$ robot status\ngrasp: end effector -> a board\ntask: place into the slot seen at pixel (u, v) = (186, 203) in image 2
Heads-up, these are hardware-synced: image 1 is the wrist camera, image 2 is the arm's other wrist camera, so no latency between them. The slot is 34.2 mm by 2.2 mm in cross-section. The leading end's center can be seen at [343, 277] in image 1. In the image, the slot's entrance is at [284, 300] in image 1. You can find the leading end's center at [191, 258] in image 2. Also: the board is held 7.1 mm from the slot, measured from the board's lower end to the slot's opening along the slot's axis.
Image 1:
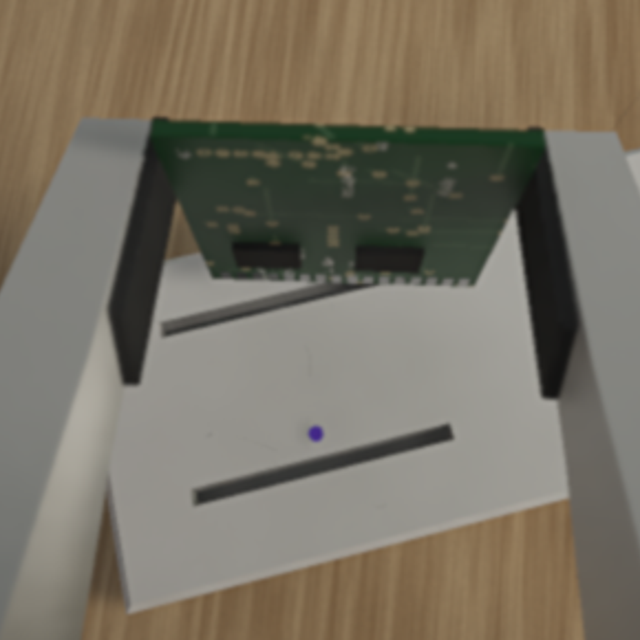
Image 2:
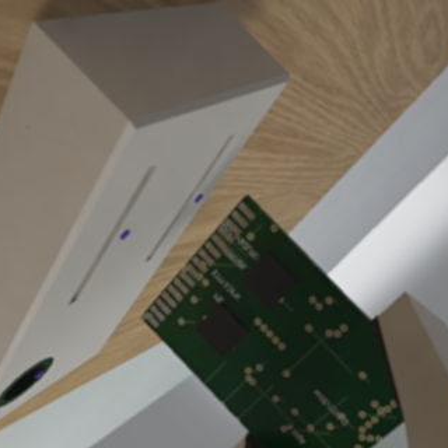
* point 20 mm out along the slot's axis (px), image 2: [261, 280]
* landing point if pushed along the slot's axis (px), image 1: [342, 290]
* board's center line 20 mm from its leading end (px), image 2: [263, 333]
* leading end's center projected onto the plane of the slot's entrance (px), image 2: [165, 232]
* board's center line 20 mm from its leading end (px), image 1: [344, 232]
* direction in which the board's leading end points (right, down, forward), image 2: [-0.69, -0.72, 0.06]

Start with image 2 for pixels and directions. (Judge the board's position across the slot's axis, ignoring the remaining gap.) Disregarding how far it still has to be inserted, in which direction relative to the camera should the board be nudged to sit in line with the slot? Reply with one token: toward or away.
toward

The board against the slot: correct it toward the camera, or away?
toward the camera
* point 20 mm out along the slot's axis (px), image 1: [276, 260]

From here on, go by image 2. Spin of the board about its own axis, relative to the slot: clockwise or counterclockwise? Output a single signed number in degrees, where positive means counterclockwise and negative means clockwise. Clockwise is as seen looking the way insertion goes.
-15.7

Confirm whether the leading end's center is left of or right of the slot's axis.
left

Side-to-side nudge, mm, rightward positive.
6.6 mm
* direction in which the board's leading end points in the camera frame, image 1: [0.01, 0.36, 0.93]
